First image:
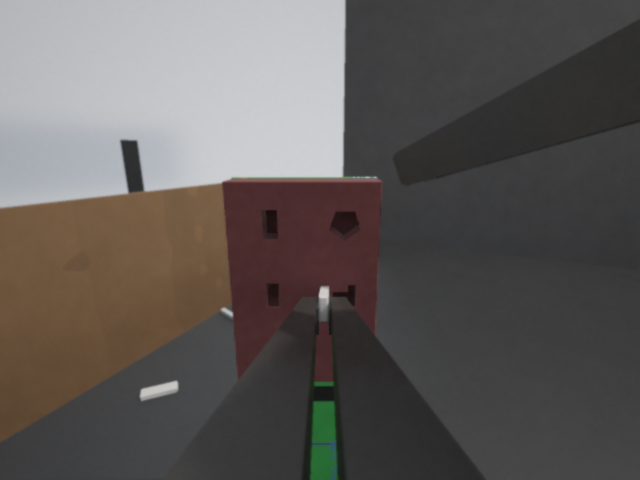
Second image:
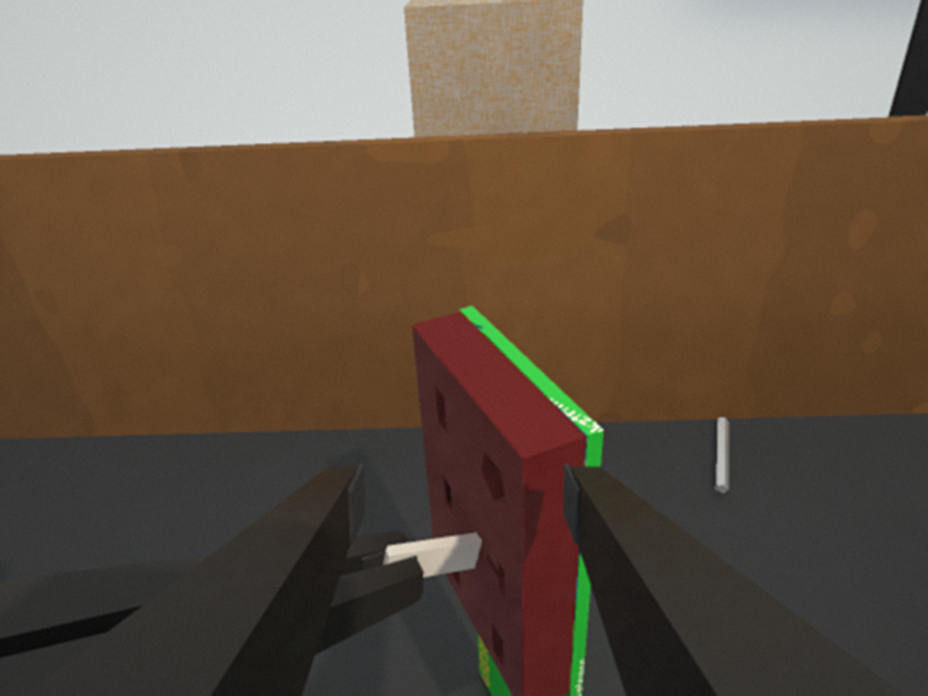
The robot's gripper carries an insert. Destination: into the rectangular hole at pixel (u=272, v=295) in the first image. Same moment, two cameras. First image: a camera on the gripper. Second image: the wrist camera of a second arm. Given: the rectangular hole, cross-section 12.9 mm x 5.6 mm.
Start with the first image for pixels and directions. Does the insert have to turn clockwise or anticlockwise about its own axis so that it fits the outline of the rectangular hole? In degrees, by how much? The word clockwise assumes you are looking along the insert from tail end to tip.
0 degrees
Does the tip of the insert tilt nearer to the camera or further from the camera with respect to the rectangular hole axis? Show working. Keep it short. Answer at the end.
Tip at (324, 297)
30 mm back along its center line: (323, 308)
If it were straight, that would be at (325, 327)
The difference has a component of 16.7 px nearer to the camera
At about 2.11 px/mm, that's 16.7 / 2.11 = 7.9 mm
Its tail end leans asin(7.9 / 30) = 15° that way, so its tip points further from the camera
Answer: further
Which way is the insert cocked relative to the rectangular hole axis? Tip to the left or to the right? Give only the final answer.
right
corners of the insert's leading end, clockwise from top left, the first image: (322, 287), (327, 287), (327, 306), (322, 306)
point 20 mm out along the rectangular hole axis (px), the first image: (266, 314)
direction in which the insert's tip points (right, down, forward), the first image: [0.02, 0.01, 1.00]
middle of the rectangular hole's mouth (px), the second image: (447, 495)
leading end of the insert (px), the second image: (477, 550)
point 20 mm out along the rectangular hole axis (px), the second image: (395, 514)
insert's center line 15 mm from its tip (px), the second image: (435, 557)
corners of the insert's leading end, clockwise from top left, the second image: (479, 535), (482, 541), (475, 564), (472, 558)
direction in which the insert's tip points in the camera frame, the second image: [0.89, -0.01, 0.45]
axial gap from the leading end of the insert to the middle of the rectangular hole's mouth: 1.5 mm
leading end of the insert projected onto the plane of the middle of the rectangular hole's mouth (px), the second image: (481, 548)
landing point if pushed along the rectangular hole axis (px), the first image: (324, 296)
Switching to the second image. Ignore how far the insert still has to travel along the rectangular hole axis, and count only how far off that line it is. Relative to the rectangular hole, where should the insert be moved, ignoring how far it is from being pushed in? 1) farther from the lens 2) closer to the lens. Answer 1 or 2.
1
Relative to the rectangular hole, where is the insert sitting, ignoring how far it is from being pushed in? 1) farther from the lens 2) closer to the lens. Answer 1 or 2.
2
